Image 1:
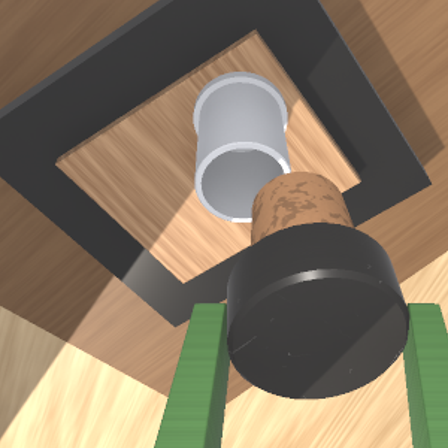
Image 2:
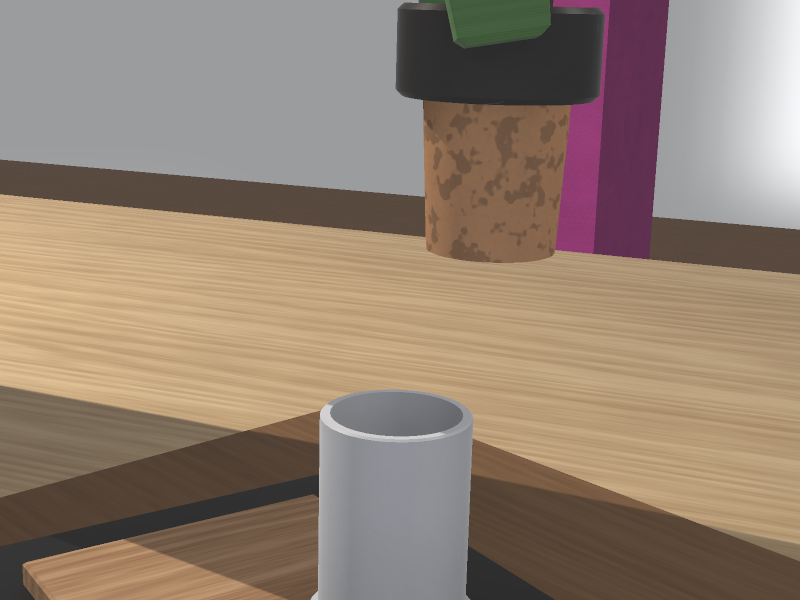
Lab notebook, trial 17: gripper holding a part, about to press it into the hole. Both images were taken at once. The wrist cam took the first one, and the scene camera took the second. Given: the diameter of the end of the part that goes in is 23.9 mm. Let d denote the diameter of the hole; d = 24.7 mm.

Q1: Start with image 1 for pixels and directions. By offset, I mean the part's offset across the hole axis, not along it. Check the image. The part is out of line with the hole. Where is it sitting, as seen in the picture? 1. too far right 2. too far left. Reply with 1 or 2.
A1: 1
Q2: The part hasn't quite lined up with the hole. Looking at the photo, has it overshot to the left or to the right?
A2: It has overshot to the right.
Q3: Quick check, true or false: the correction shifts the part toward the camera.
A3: False
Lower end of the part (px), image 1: (298, 210)
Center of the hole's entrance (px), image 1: (244, 184)
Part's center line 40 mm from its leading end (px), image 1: (320, 342)
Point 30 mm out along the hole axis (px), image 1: (247, 251)
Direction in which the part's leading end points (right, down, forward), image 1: [-0.13, -0.53, 0.84]
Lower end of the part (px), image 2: (490, 249)
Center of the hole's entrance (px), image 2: (396, 412)
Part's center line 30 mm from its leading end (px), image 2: (498, 69)
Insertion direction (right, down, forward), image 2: [-0.03, 0.97, 0.24]
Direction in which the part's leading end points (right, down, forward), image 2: [-0.03, 0.97, 0.24]
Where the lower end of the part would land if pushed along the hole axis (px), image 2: (481, 437)
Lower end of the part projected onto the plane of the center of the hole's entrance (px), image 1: (285, 139)
